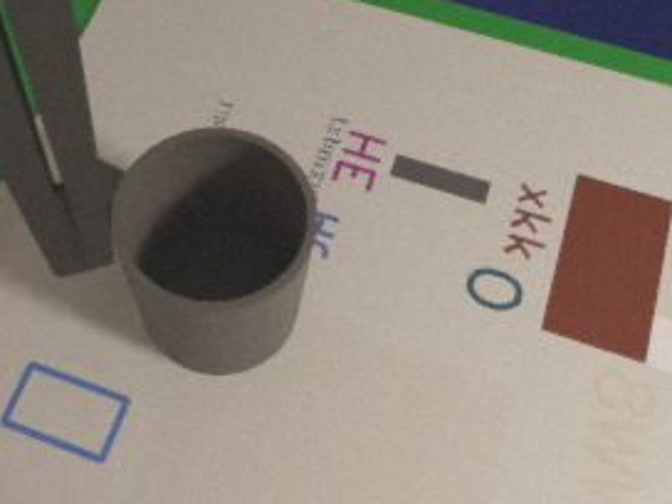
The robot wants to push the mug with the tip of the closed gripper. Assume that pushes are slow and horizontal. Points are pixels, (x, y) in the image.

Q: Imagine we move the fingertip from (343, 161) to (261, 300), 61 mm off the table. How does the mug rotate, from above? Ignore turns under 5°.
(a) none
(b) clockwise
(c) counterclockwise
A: b

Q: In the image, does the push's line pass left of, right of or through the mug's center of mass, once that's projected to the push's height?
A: Right of it

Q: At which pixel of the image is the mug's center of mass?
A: (204, 261)
